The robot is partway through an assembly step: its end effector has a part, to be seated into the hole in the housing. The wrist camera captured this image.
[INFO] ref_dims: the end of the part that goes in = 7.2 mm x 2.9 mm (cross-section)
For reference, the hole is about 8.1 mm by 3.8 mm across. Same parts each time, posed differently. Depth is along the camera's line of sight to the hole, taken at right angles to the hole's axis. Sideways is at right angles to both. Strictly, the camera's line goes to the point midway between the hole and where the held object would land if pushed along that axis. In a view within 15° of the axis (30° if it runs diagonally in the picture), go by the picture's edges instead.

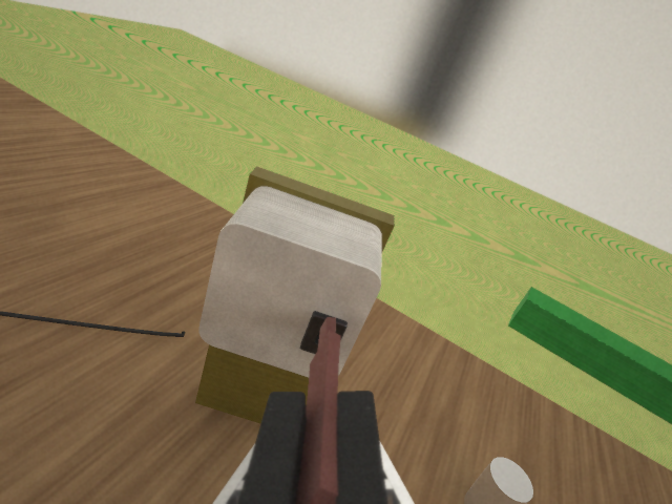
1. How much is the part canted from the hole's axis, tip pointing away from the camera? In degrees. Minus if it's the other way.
16
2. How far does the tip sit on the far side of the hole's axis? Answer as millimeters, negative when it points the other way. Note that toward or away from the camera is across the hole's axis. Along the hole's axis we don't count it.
-7
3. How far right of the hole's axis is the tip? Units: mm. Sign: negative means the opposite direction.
1
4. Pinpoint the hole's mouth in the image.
[322, 338]
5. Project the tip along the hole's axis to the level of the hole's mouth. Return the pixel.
[327, 322]

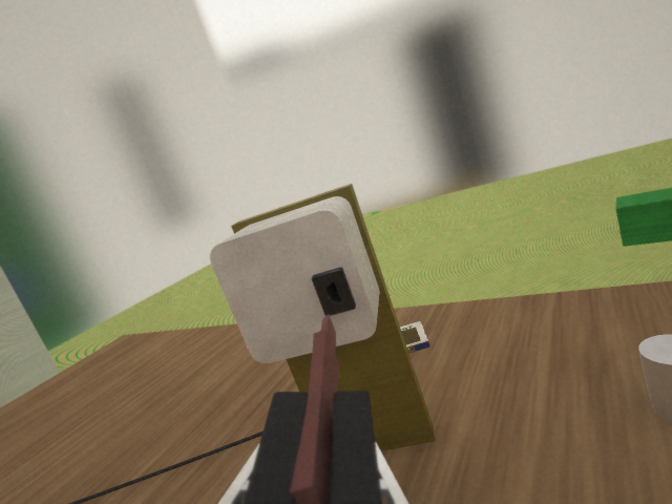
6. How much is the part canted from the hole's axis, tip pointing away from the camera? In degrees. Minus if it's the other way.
4
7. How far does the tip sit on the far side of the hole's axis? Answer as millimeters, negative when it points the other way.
3
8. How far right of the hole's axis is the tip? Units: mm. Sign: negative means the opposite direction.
2
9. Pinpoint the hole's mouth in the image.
[333, 293]
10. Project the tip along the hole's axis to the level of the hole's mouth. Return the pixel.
[336, 302]

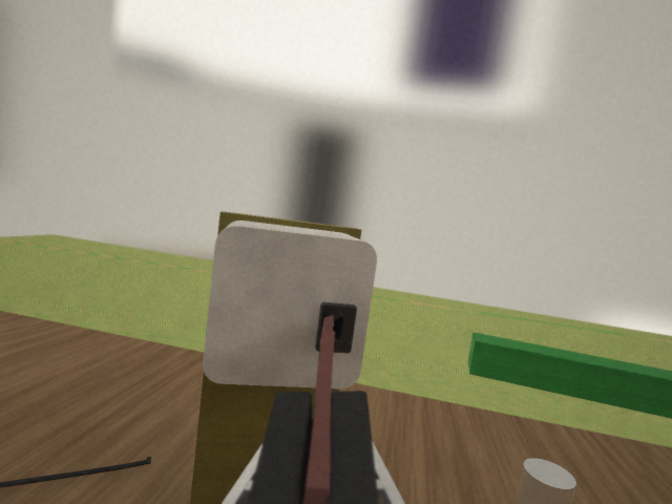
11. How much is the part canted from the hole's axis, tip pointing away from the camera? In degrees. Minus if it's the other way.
0
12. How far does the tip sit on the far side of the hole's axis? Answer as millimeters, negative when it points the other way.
-4
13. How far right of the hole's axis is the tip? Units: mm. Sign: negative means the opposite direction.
-2
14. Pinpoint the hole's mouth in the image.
[336, 329]
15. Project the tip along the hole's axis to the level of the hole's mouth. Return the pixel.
[326, 322]
